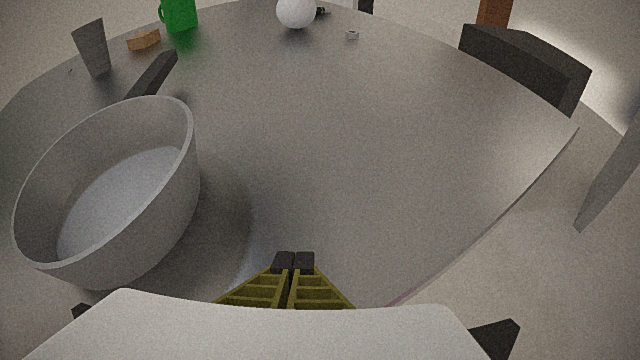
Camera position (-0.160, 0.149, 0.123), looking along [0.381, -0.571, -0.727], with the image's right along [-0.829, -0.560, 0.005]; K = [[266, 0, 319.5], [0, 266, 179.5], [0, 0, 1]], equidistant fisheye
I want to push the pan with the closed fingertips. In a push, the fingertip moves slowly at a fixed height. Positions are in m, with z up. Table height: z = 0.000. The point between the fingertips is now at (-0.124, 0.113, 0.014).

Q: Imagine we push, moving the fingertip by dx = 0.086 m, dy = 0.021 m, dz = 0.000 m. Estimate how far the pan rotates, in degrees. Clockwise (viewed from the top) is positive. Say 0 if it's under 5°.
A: 0

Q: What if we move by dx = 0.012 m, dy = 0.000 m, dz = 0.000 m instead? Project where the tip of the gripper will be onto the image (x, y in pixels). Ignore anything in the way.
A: (275, 254)
